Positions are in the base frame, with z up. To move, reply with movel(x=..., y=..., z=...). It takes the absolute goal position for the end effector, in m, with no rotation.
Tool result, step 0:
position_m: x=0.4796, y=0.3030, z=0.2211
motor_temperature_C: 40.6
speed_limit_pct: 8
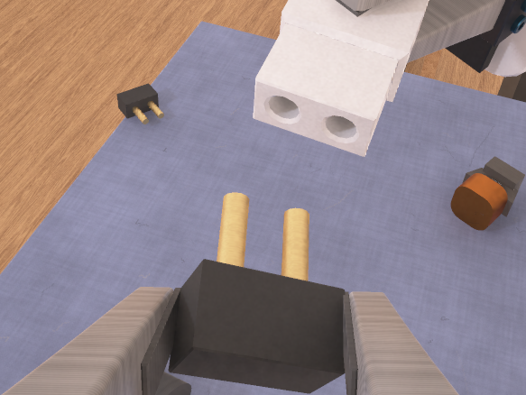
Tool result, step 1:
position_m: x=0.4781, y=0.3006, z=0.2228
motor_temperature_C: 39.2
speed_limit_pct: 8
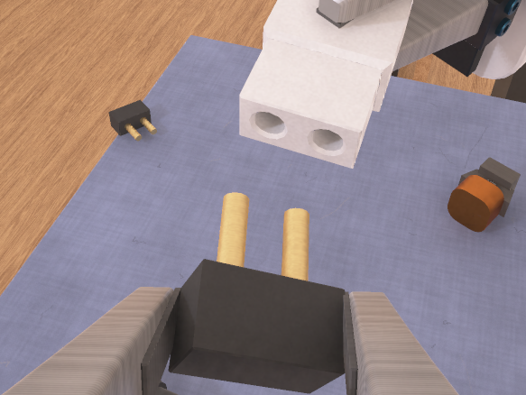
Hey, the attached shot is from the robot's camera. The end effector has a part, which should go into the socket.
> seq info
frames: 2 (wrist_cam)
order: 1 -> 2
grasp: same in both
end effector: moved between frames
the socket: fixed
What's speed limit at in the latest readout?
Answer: 8%

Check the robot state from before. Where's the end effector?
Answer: x=0.4781, y=0.3006, z=0.2228
